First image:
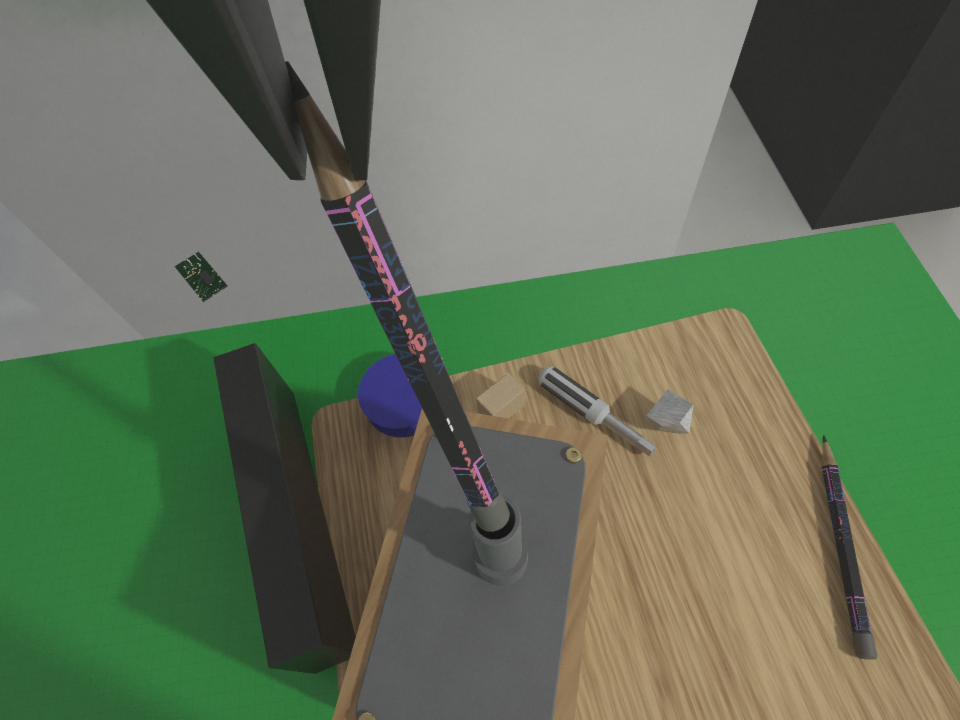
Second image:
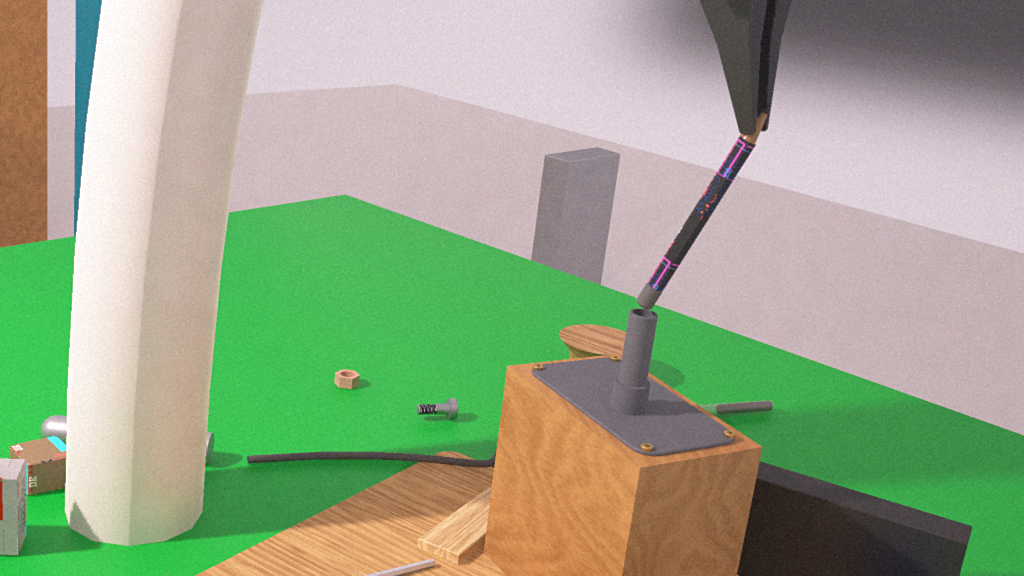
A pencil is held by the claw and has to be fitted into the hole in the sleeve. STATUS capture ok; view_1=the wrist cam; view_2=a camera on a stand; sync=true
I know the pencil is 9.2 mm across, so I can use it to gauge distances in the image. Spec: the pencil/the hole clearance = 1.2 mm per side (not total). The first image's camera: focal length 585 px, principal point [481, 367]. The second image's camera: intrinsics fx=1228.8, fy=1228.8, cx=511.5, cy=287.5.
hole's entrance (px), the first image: [494, 518]
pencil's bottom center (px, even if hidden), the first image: [494, 518]
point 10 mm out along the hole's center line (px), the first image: [492, 508]
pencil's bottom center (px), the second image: [643, 305]
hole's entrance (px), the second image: [643, 313]
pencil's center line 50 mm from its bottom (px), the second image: [694, 223]
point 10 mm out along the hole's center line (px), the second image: [646, 294]
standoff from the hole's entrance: 4 mm
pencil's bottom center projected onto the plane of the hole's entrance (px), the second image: [642, 312]
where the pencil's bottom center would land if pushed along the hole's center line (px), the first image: [494, 522]

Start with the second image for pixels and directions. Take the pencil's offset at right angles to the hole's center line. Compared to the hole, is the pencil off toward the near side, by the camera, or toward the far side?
Toward the far side, 1 mm.

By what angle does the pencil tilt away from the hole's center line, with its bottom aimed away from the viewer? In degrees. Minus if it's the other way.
+2

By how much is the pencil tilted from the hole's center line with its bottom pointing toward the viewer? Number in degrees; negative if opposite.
-2

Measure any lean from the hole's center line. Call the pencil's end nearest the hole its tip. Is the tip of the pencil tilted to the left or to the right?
The tip is tilted to the left.

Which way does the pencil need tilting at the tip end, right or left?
Right

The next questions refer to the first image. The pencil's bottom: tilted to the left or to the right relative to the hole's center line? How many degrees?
right, 9°

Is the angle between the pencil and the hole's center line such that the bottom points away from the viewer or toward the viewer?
toward

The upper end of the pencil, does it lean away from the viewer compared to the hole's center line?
yes

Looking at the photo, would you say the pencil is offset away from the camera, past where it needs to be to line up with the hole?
No
